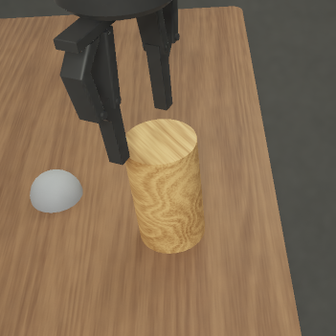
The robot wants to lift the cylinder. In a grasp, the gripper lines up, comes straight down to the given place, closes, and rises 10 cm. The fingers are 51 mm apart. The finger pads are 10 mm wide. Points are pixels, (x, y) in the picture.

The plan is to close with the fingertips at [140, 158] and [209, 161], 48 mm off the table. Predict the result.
It slips out as the fingers close.
